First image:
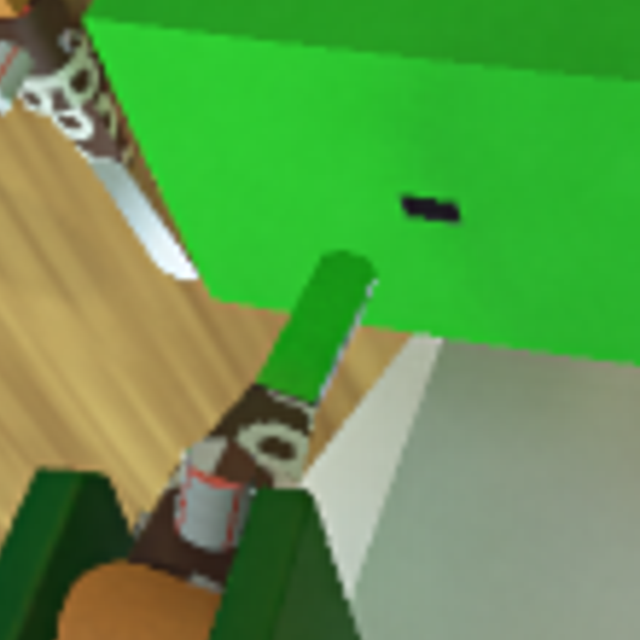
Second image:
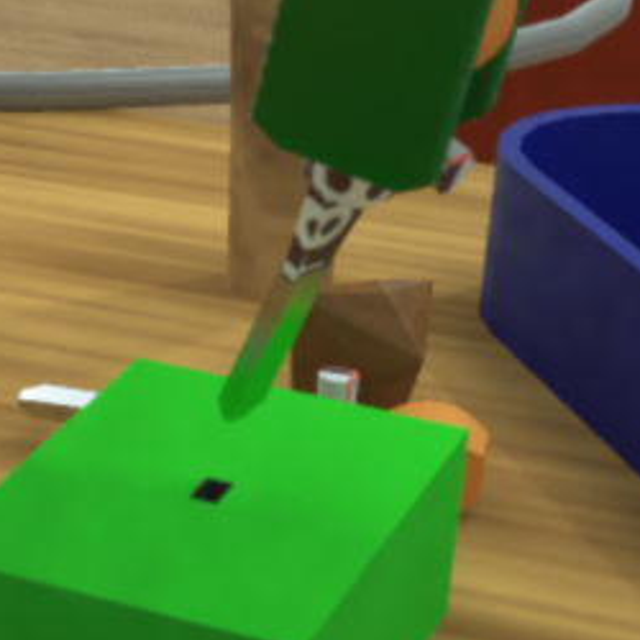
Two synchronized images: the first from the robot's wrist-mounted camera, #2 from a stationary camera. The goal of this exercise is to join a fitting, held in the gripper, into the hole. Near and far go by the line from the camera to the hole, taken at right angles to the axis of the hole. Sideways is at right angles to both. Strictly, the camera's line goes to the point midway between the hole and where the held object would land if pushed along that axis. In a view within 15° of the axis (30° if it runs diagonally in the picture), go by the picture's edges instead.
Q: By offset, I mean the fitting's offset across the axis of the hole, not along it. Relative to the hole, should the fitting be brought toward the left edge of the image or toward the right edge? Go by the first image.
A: It should be brought toward the right edge.

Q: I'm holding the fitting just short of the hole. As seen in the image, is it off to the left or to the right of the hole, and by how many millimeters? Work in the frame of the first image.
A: To the left, 4 mm

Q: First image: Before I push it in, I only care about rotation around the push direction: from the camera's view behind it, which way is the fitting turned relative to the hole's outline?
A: Clockwise

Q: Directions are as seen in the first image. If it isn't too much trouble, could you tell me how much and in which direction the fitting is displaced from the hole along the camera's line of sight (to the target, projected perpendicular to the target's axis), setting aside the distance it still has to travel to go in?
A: 2 mm away from the camera

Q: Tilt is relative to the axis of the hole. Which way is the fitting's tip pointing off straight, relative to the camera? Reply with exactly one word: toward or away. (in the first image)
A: away

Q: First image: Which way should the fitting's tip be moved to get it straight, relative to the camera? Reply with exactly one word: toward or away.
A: toward

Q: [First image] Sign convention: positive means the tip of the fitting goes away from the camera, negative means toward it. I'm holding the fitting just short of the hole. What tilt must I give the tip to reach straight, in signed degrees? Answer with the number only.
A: -22

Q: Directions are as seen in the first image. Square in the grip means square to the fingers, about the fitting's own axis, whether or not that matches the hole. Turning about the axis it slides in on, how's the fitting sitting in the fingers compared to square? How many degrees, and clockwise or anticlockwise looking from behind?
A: 20 degrees clockwise

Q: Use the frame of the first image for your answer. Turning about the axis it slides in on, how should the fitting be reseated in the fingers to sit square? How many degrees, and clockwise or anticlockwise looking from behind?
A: 20 degrees anticlockwise

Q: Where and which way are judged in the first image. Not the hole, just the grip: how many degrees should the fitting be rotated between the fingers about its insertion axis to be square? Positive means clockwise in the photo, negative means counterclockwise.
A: -20°
